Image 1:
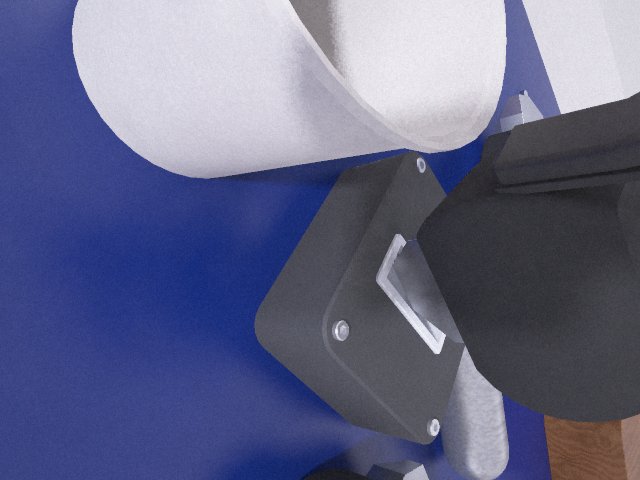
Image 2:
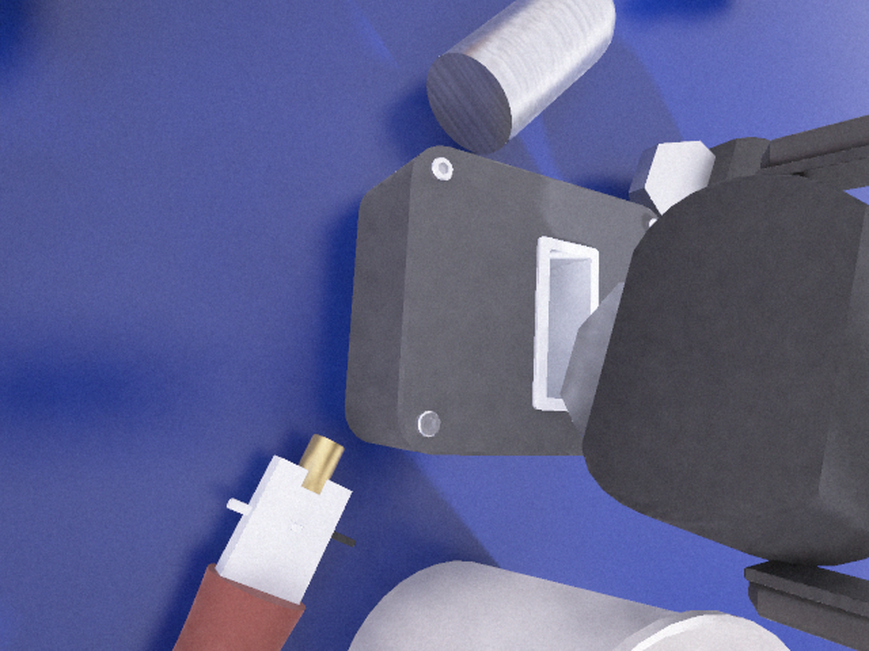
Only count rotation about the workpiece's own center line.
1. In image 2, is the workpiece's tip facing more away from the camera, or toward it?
away
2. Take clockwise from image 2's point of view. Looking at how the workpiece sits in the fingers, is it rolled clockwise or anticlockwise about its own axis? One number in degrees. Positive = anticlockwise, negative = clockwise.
-16
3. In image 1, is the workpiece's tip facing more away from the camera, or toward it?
away
